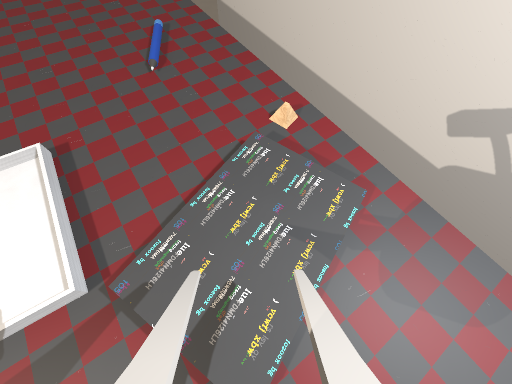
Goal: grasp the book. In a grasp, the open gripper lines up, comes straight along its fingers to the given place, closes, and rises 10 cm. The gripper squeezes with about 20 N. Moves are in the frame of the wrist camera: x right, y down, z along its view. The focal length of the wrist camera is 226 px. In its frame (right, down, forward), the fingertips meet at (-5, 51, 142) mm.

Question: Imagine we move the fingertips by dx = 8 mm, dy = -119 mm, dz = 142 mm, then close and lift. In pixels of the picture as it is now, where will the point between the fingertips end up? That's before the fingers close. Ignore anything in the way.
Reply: (257, 137)

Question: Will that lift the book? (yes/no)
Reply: no

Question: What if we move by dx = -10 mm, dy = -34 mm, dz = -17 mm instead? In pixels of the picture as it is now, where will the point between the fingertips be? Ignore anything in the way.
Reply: (228, 222)

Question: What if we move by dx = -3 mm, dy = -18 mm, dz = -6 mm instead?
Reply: (242, 245)

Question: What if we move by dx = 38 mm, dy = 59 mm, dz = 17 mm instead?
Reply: (301, 347)

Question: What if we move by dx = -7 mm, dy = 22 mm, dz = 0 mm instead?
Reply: (236, 306)

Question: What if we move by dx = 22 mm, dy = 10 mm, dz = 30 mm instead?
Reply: (277, 271)

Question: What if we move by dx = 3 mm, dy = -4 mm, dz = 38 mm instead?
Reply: (253, 250)

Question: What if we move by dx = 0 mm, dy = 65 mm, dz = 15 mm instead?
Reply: (248, 357)

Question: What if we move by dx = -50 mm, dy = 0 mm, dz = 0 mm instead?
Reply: (167, 272)
